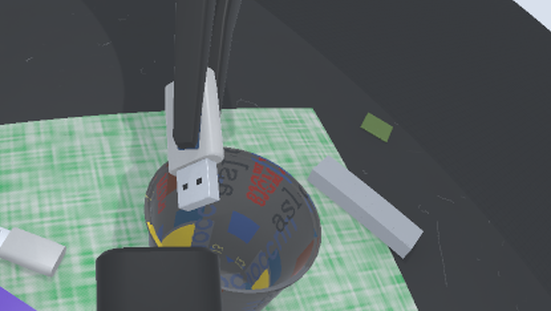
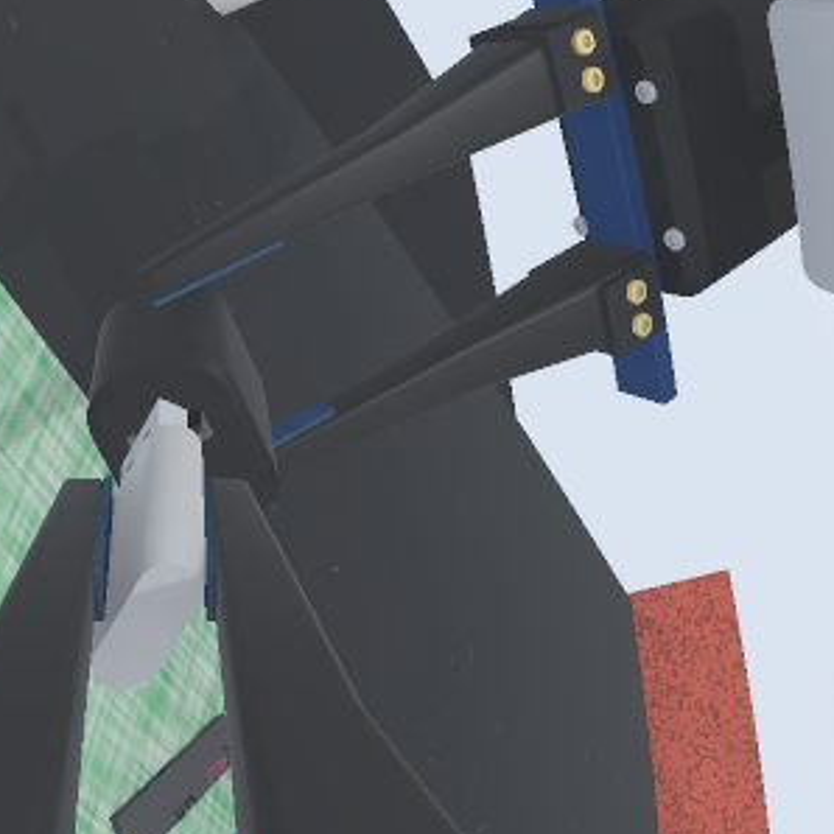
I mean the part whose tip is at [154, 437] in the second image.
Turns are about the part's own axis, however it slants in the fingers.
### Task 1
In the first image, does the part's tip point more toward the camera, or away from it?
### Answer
Toward

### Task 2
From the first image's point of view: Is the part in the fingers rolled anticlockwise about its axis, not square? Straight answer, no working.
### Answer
Yes

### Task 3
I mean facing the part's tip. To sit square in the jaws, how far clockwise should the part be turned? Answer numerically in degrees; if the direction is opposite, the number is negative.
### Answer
+26

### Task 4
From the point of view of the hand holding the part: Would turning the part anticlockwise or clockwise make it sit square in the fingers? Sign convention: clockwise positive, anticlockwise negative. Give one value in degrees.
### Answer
-26

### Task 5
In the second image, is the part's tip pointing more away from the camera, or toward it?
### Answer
Away

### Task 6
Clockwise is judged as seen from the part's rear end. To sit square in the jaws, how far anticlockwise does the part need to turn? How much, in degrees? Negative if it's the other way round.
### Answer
+26
